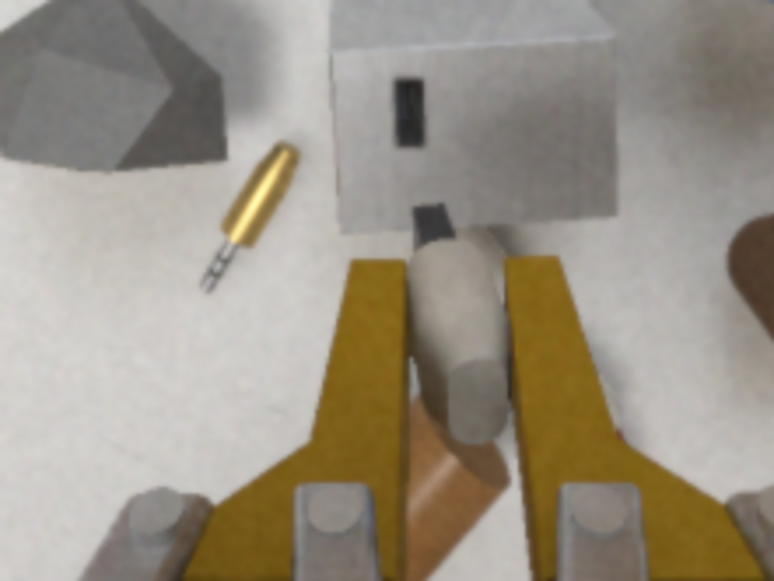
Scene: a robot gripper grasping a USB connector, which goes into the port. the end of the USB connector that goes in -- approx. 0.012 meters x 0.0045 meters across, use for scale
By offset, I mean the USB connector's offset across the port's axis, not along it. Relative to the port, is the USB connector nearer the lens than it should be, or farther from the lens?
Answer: Farther

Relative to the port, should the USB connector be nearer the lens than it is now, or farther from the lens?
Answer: Nearer

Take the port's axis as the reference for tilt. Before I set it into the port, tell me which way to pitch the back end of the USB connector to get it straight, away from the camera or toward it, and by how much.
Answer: Toward the camera by 3°

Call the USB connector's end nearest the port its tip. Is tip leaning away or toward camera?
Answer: toward

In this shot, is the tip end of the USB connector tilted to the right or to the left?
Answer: It's tilted to the left.

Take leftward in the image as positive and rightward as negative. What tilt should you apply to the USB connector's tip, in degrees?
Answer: -5°

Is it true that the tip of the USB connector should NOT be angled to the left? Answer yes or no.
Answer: yes
